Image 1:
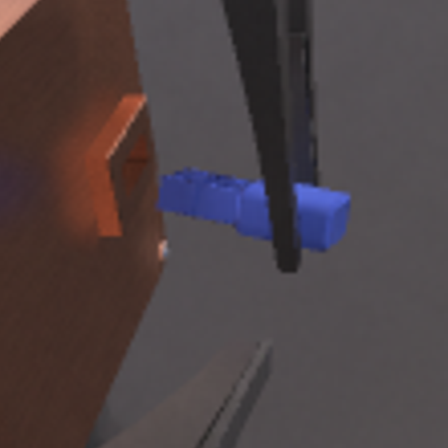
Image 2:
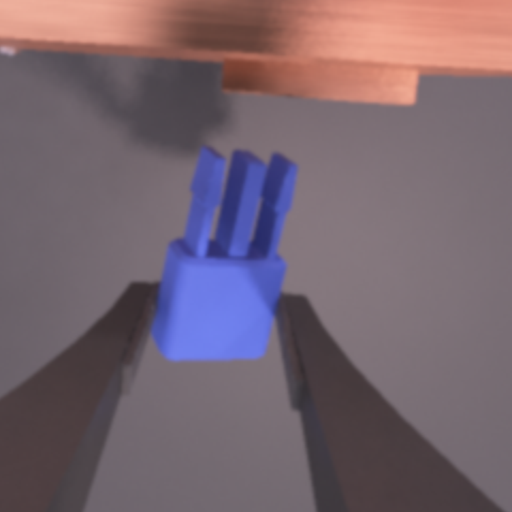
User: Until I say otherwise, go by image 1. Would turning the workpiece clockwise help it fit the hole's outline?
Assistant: No.
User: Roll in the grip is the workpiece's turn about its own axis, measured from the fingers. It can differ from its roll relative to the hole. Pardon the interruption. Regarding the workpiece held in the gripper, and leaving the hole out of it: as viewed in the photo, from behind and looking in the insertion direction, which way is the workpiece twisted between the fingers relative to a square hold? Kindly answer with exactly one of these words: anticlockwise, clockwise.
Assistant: clockwise
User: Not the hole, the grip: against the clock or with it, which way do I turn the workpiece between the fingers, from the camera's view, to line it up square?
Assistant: against
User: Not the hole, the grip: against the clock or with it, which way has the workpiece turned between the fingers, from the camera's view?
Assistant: with
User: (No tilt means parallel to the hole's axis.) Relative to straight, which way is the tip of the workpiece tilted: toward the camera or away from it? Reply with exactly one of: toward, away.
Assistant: away
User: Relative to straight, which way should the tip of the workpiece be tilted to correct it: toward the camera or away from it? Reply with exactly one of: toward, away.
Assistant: toward
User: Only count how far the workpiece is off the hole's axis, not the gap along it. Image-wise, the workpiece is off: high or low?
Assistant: Low
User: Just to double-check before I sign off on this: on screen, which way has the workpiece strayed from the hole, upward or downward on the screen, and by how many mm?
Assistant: Downward, 5 mm
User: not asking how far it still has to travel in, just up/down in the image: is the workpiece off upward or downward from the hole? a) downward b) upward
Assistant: a
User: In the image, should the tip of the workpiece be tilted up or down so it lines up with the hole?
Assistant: down
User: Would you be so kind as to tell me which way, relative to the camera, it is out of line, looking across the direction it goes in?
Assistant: Toward the camera
